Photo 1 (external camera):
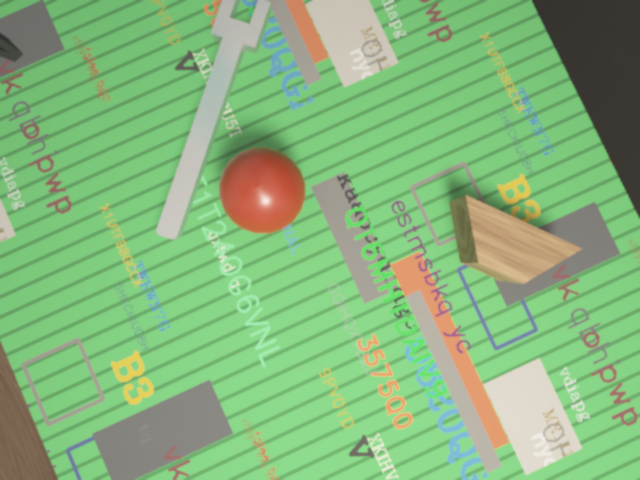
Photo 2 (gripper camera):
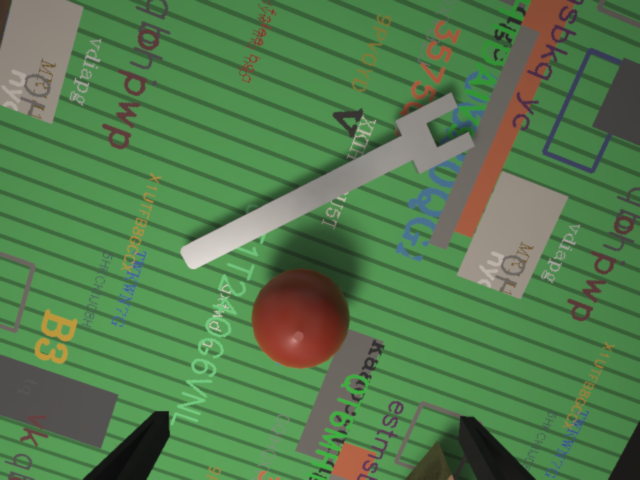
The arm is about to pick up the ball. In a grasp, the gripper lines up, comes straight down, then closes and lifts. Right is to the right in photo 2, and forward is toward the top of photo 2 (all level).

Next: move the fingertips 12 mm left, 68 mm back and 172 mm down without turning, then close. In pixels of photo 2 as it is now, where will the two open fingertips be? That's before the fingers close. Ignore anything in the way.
(244, 368) and (353, 370)

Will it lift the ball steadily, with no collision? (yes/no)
no

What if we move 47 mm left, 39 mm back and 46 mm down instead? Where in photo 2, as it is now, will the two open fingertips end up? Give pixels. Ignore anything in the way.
(82, 452) and (279, 456)
